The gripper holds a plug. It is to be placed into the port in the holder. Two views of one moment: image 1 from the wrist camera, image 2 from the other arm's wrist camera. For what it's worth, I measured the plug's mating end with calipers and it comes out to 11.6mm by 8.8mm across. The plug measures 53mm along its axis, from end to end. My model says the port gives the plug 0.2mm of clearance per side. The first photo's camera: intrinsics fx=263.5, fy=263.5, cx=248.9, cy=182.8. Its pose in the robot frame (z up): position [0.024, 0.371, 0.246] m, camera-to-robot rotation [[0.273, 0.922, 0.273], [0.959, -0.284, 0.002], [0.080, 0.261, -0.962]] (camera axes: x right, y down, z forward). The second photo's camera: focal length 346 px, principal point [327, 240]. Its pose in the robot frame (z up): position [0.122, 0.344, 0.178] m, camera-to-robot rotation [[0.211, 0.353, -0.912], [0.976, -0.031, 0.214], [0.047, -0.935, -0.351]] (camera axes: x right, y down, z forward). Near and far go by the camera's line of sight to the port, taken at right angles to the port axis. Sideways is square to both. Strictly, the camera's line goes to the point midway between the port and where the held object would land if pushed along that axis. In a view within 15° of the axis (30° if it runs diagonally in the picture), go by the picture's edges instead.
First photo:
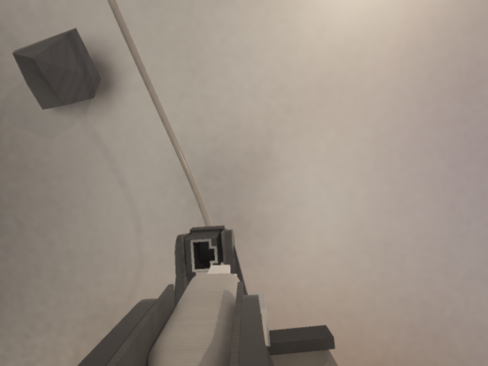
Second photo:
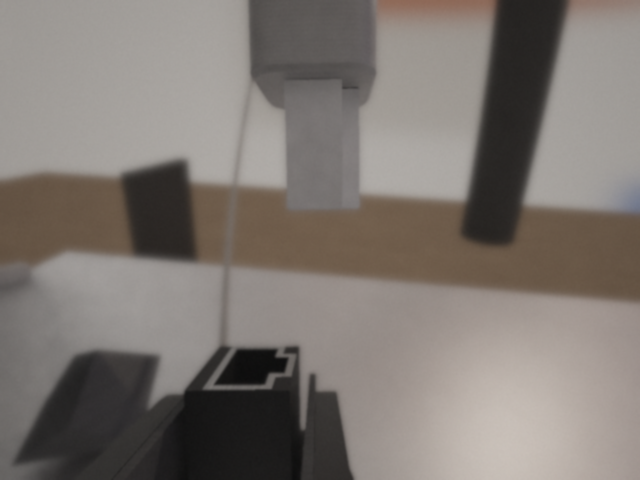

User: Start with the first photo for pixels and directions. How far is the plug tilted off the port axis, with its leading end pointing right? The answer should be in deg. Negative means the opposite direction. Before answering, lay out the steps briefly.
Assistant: Leading end at [221, 281]
30 mm back along its center line: [208, 329]
If it were straight, that would be at [208, 329]
The difference has a component of 0.0 px right
At about 4.25 px/mm, that's 0.0 / 4.25 = 0.0 mm
Its rear end leans asin(0.0 / 30) = 0° that way
Answer: 0
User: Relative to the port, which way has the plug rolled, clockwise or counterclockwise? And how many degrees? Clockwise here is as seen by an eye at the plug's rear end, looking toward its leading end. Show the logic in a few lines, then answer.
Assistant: Across its leading end, its midline runs from [208, 282] to [233, 281]
Matched to the port, that would run from [208, 282] to [233, 280]
So it's rolled about 1° clockwise
Answer: 1° clockwise
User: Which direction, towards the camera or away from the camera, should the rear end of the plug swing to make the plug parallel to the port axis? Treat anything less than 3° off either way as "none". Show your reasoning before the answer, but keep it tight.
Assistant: Leading end at [221, 281]
30 mm back along its center line: [208, 329]
If it were straight, that would be at [208, 329]
The difference has a component of 0.0 px towards the camera
At about 4.24 px/mm, that's 0.0 / 4.24 = 0.0 mm
Its rear end leans asin(0.0 / 30) = 0° that way
Answer: none
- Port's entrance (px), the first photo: [201, 255]
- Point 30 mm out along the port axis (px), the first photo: [185, 281]
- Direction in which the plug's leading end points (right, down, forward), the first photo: [0.00, -0.01, 1.00]
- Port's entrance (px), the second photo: [249, 365]
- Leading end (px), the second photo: [317, 209]
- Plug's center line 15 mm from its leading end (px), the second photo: [316, 94]
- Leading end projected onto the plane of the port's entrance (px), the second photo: [319, 375]
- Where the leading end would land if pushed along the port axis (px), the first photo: [226, 261]
